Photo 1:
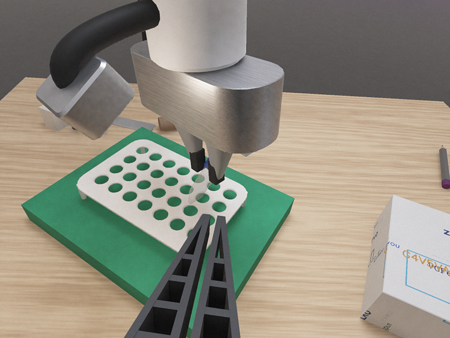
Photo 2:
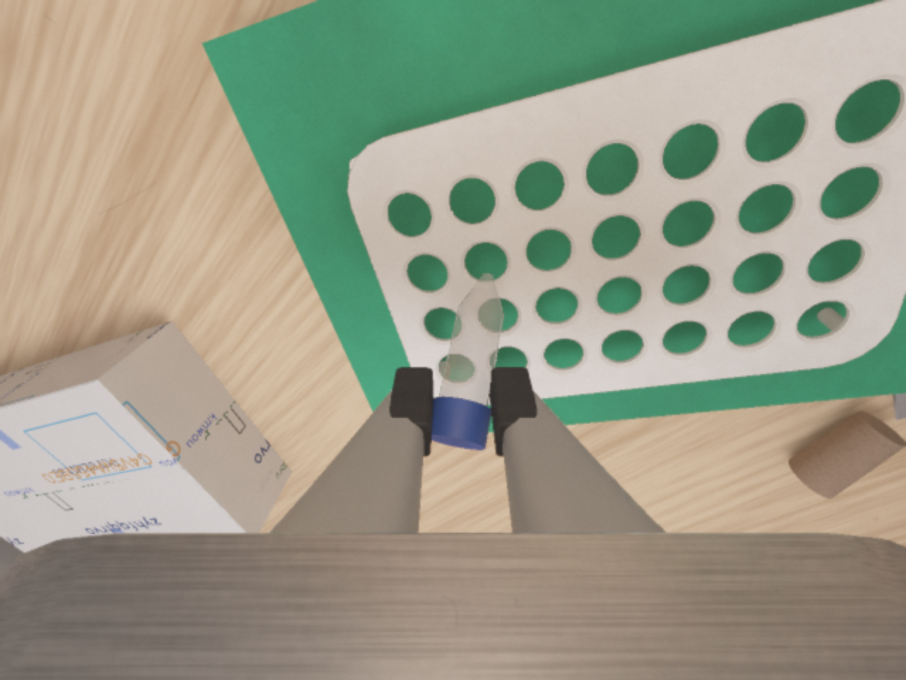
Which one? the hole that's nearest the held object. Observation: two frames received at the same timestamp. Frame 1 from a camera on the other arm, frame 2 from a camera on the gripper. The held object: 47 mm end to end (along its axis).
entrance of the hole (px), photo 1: (190,209)
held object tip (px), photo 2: (487,276)
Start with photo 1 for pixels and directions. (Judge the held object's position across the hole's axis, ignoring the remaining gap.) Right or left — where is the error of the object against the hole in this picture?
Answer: Left
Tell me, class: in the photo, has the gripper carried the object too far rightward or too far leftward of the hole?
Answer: It has carried it too far leftward.
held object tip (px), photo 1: (189,202)
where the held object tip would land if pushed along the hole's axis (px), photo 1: (189,208)
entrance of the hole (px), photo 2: (485,264)
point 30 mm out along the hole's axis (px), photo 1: (190,186)
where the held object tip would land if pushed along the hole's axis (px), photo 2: (489,264)
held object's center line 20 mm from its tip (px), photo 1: (201,185)
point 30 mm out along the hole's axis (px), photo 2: (478,315)
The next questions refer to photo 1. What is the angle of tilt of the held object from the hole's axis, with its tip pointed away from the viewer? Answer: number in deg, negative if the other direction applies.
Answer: -18
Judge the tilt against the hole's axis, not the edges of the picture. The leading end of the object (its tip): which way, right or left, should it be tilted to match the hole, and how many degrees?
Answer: Right, 30°
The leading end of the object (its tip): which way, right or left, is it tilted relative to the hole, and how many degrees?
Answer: Left, 30°
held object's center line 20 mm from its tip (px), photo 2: (475,341)
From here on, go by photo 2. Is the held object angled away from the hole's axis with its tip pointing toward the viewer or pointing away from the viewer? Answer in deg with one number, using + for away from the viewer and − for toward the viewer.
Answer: -35
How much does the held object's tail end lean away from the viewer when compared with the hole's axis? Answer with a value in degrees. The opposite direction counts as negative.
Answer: 35
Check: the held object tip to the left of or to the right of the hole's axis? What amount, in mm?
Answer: 1.1 mm right
